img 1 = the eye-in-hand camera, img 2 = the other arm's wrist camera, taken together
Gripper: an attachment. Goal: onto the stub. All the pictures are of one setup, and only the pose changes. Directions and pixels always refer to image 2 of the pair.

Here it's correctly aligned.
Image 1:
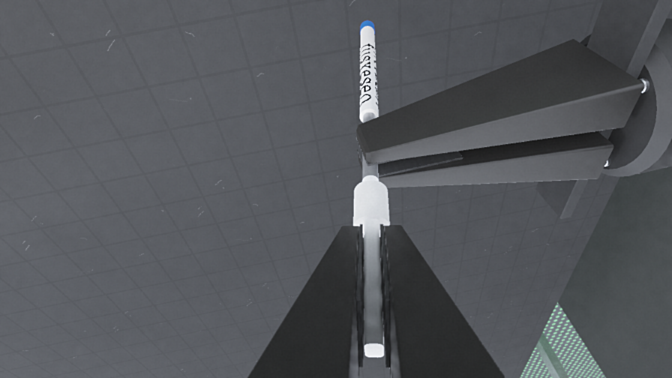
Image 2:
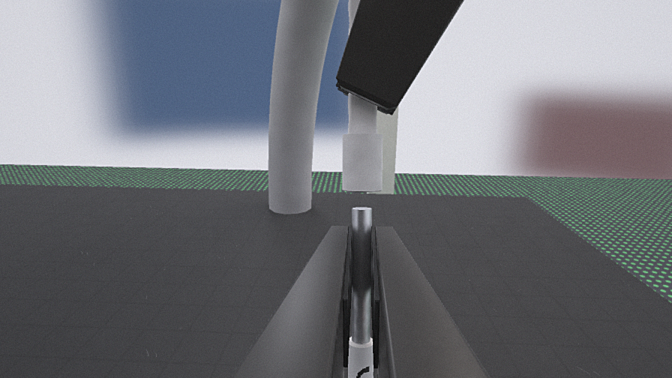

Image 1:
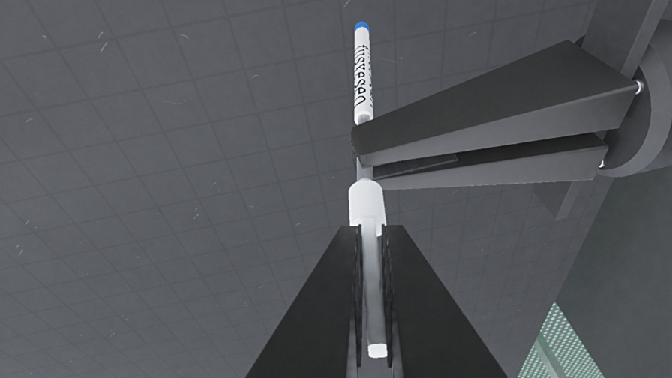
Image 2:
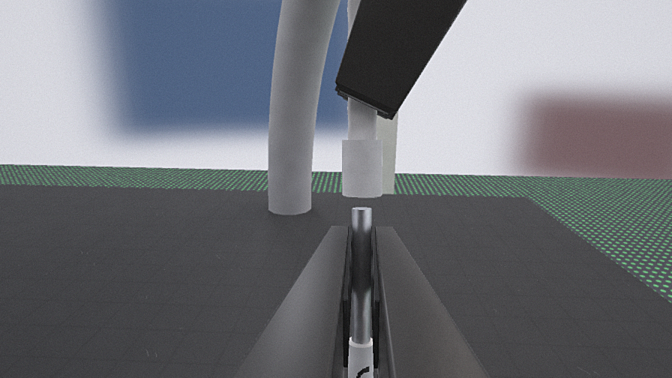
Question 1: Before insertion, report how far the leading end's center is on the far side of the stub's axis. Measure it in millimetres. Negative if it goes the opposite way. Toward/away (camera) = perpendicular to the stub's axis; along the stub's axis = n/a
0.0
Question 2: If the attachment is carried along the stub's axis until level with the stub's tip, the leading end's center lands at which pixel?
(361, 208)

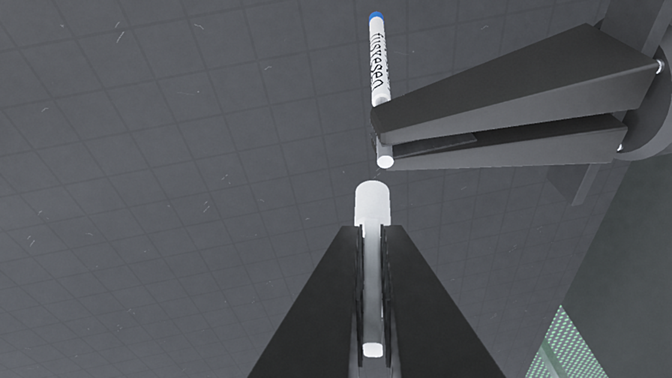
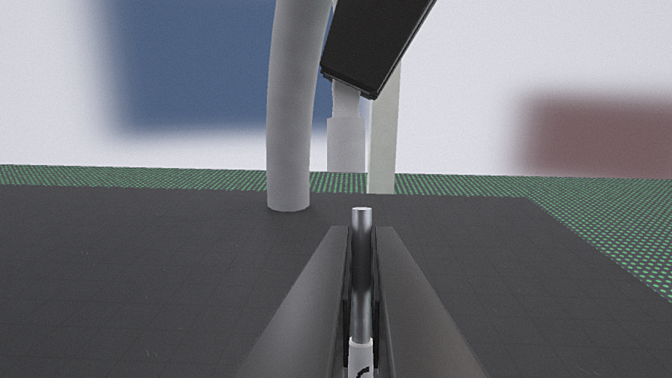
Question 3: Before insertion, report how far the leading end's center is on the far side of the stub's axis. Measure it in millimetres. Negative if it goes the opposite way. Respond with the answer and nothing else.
5.1
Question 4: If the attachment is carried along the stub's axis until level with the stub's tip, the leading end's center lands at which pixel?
(345, 206)

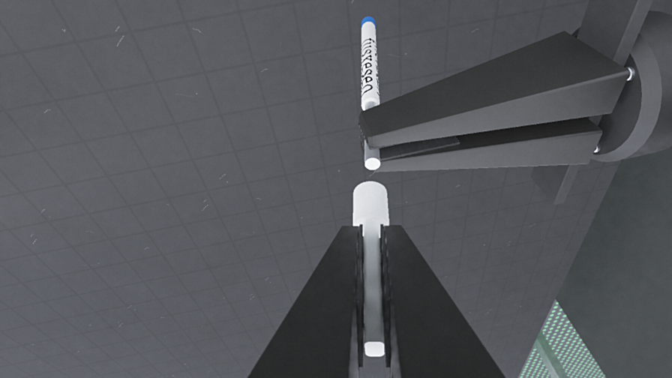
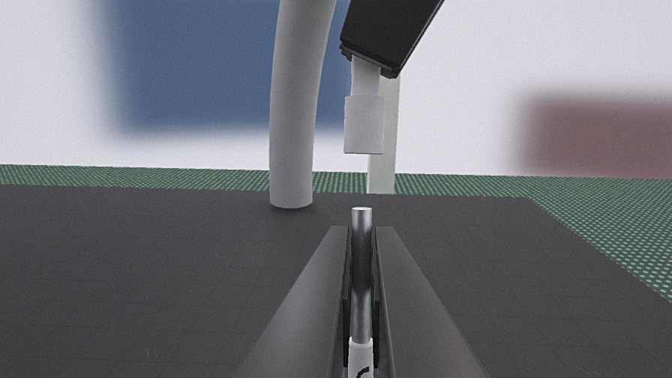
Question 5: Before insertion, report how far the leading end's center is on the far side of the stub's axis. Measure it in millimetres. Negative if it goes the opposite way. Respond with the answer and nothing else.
1.1
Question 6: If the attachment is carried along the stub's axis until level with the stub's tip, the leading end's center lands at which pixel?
(362, 208)

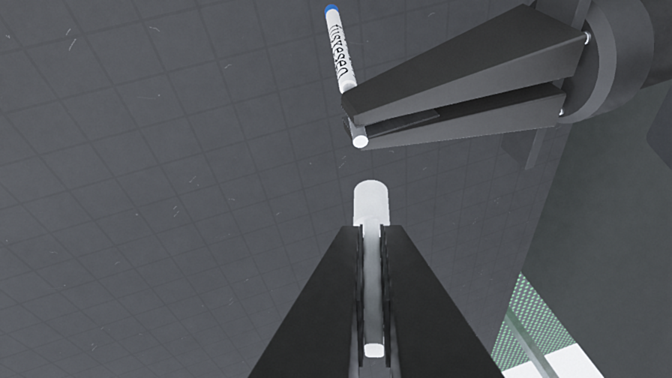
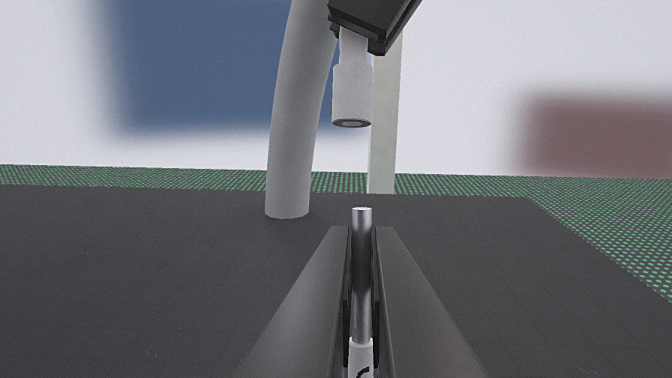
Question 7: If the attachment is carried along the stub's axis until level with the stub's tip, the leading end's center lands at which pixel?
(351, 208)

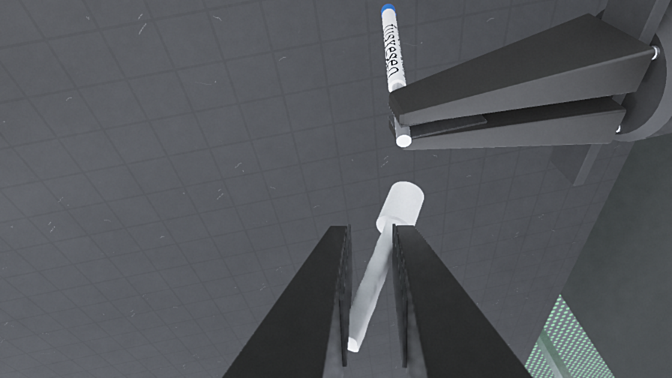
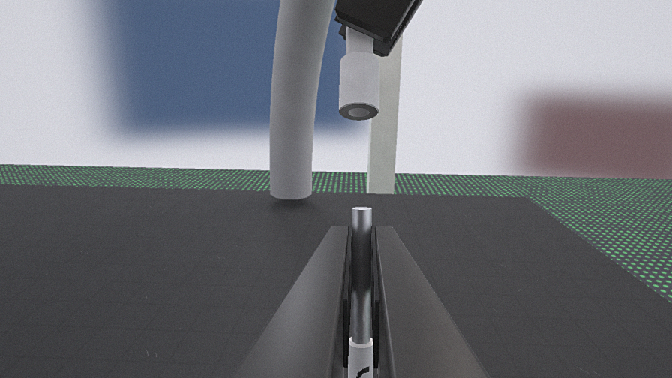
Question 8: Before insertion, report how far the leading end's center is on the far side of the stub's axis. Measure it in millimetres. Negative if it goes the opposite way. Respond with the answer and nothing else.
0.9
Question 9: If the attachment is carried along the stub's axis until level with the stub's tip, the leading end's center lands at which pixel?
(358, 208)
